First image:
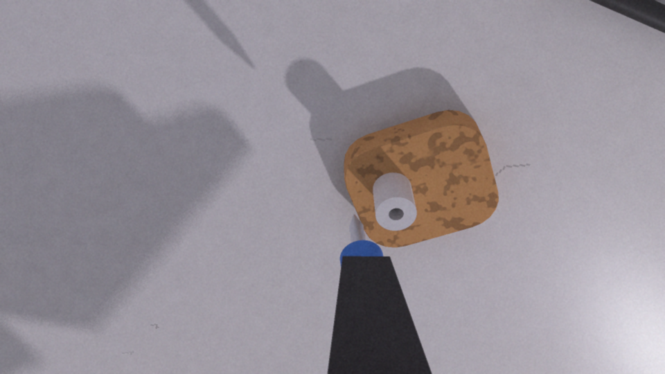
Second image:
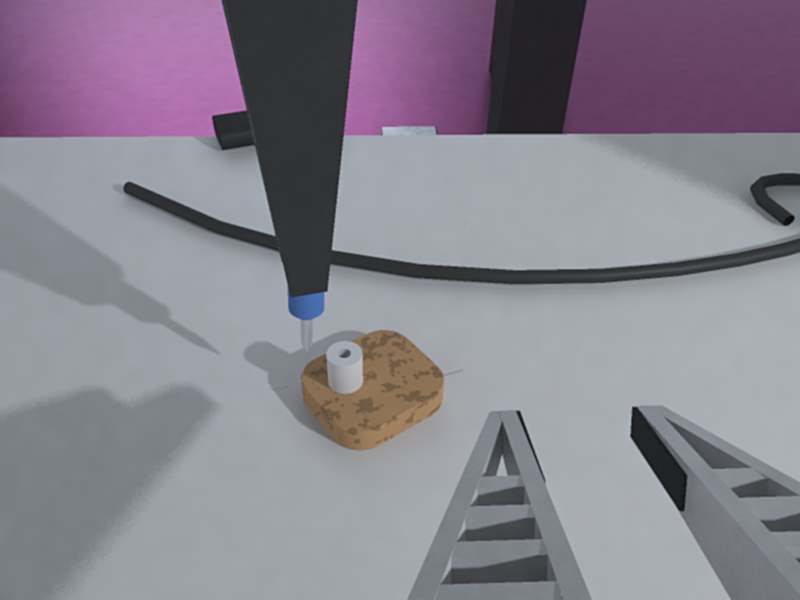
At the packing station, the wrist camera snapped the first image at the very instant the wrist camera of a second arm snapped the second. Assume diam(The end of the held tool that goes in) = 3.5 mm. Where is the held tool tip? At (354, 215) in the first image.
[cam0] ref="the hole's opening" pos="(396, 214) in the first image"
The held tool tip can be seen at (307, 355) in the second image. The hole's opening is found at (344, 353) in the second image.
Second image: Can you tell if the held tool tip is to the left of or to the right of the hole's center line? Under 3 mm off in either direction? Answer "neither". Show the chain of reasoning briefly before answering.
Tip at (307, 355), hole at (344, 353)
Gap along the axis ≈ 1.4 mm
Pushed straight in, it lands at (307, 358)
Its miss has a component of 37.0 px to the left
Scale that way ≈ 3.42 px/mm
Offset = 37.0 / 3.42 = 10.8 mm
=> Left

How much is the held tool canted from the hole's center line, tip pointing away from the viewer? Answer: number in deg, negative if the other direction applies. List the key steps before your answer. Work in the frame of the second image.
If it were straight, the held tool would be seen about 46° from end-on
It's seen about 48° from end-on
Its tail end leans 48 - 46 = 2° away from the viewer, so its tip points toward the viewer
=> -2

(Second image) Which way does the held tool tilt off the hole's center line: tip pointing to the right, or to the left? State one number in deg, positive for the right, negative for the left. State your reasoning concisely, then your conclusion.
Tip at (307, 355)
20 mm back along its center line: (306, 300)
If it were straight, that would be at (302, 302)
The difference has a component of 4.1 px to the right
At about 3.69 px/mm, that's 4.1 / 3.69 = 1.1 mm
Its tail end leans asin(1.1 / 20) = 3° that way, so its tip points to the left
=> -3

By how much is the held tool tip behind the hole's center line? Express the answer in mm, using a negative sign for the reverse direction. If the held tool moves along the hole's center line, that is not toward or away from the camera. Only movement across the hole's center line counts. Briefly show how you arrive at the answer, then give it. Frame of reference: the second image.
The second image: tip at (307, 355), hole at (344, 353)
The first image: tip at (354, 215), hole at (396, 214)
Let g be the gap along the axis, d the offset away from the second image's camera, and s the offset to the right in the second image
s ≈ -10.8 mm
In the second image it looks 0.1 mm out along the axis: 0.71 g + 0.7 d + 0.03 s = 0.1
In the first image it looks -1.4 mm out along the axis: 0.59 g - 0.76 d + 0.27 s = -1.4
Solving: g = 1.5 mm, d = -0.9 mm
=> -0.9
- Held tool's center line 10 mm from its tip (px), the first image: (358, 238)
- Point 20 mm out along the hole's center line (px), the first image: (404, 265)
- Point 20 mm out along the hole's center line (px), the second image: (341, 301)
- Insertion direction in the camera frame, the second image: [-0.02, 0.76, 0.64]
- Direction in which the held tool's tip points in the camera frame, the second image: [-0.07, 0.79, 0.60]
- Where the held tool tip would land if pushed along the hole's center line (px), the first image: (354, 211)

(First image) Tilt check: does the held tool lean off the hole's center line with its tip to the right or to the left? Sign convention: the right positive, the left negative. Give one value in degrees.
-4
